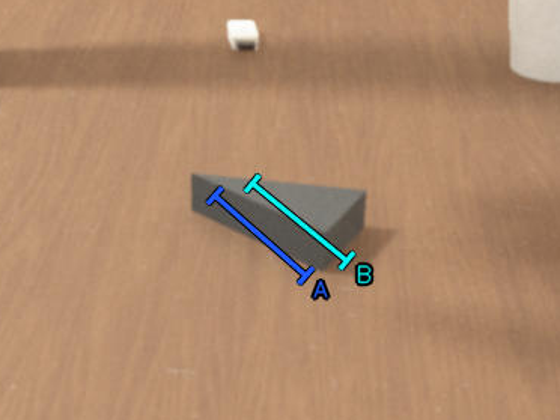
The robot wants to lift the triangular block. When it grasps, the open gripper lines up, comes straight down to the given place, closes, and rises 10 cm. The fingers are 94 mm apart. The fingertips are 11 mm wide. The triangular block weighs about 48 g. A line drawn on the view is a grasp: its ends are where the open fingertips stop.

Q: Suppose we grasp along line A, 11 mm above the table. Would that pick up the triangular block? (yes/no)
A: no
